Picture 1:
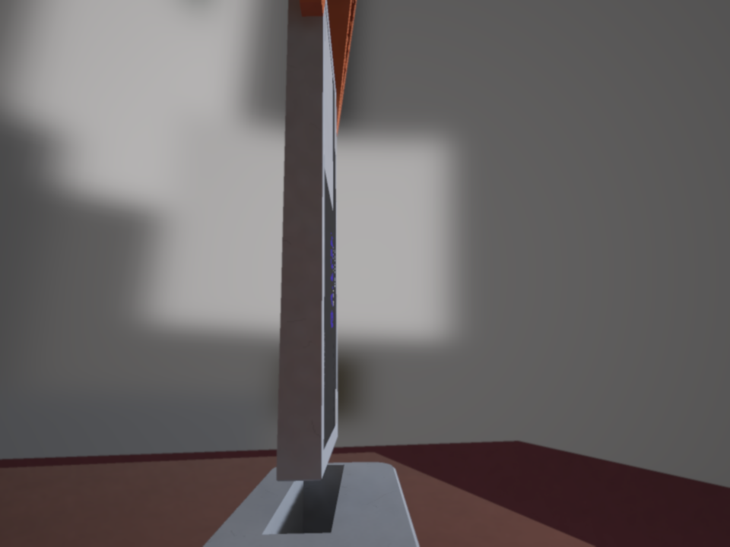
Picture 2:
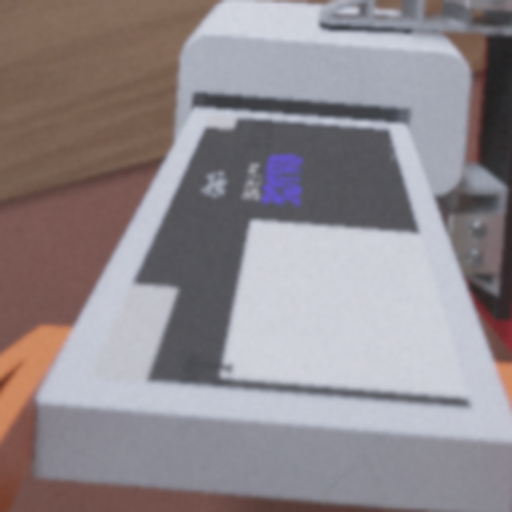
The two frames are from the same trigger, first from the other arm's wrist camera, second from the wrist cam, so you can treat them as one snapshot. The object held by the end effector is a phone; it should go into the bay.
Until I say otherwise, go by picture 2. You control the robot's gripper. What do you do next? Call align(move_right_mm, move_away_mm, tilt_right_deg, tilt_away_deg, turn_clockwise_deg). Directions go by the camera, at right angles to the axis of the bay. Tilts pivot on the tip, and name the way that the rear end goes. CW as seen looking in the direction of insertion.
align(0.0, 0.0, 0, 0, 0)

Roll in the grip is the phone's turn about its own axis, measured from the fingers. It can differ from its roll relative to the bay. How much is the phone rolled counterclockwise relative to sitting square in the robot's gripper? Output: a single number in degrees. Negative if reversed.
0
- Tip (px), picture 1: [314, 454]
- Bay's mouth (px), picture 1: [313, 490]
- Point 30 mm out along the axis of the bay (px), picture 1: [314, 371]
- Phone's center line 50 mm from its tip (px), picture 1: [315, 268]
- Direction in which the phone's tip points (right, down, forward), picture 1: [0.02, 0.98, -0.22]
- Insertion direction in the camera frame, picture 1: [0.02, 0.98, -0.22]
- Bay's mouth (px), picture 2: [299, 124]
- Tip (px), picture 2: [299, 133]
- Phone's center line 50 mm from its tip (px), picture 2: [293, 206]
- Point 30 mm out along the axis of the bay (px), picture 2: [297, 160]
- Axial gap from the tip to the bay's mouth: 8.7 mm
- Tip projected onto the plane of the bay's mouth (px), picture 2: [299, 124]
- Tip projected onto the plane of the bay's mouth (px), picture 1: [313, 490]
